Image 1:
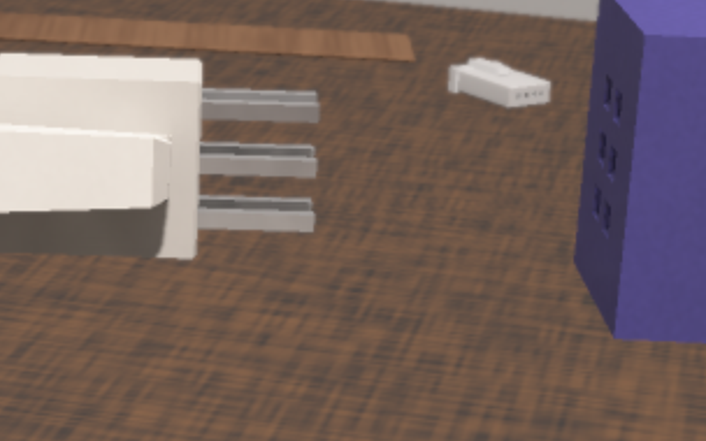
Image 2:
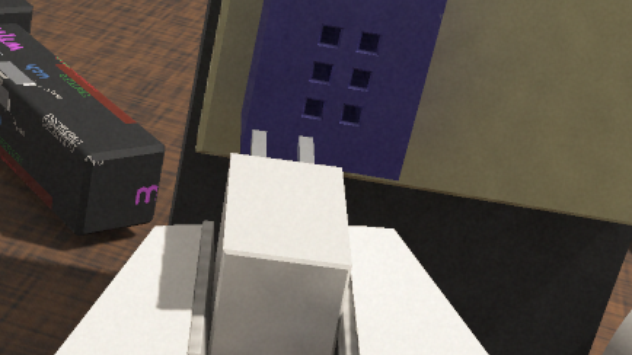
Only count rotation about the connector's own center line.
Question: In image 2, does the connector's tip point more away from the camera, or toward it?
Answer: Away

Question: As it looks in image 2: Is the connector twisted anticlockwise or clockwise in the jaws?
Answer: Clockwise
